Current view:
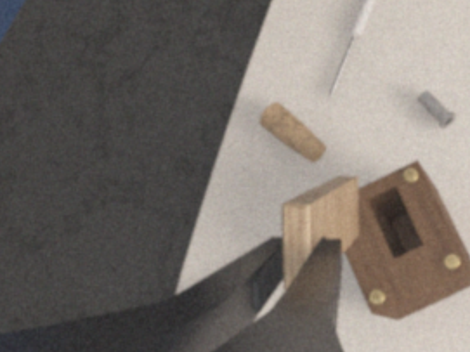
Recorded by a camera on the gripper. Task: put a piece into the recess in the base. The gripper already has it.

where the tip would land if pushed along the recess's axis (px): (376, 226)
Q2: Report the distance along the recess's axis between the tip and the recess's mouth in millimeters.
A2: Can't tell exactly from this far: about 40 to 71 mm. A closer look would settle it.
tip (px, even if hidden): (348, 205)
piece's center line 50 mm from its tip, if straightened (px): (304, 170)
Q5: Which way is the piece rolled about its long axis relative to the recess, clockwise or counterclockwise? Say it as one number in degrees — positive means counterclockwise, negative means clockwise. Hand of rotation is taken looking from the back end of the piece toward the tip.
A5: -27
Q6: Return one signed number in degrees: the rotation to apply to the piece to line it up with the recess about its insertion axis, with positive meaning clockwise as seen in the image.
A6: -27
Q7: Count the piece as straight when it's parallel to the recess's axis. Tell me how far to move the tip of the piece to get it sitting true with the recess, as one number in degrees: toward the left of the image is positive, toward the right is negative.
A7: -7°
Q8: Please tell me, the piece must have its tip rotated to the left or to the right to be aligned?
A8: To the right.
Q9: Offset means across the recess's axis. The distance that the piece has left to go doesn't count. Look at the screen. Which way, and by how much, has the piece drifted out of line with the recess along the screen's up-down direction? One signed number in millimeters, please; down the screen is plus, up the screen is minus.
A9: +1.8 mm
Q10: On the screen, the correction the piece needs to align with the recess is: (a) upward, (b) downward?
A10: (a) upward
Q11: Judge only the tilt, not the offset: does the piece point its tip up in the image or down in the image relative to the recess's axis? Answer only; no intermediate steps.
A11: up
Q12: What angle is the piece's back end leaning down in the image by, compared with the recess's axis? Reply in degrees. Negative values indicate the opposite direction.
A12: 19
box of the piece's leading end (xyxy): [341, 177, 356, 232]
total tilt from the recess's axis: 21°
